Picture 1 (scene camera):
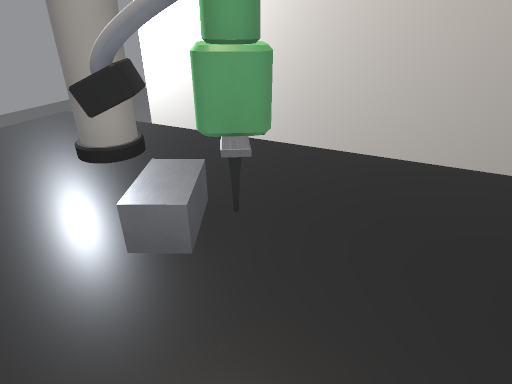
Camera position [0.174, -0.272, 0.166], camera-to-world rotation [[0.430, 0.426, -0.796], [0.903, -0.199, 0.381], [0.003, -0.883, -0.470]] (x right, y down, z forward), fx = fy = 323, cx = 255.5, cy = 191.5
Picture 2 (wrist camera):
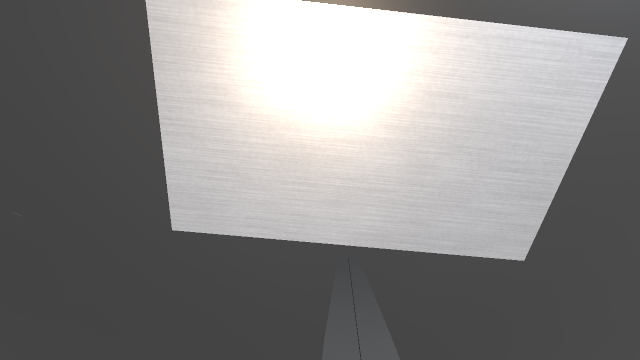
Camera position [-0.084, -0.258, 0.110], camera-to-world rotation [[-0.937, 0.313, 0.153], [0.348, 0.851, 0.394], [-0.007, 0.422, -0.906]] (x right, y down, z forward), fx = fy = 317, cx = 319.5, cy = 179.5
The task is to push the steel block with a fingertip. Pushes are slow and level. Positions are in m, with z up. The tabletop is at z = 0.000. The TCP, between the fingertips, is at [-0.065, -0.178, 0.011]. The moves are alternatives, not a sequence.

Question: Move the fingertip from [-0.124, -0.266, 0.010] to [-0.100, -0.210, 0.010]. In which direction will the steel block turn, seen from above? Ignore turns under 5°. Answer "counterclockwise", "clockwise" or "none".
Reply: clockwise

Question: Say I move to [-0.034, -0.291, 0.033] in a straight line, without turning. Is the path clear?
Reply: No.

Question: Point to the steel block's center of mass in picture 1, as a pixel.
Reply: [170, 201]

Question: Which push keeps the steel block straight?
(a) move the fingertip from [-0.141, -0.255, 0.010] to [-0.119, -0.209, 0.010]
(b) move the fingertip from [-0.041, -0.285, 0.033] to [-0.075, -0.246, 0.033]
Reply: (b)

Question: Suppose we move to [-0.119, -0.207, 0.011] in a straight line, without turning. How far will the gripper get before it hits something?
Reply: About 0.034 m
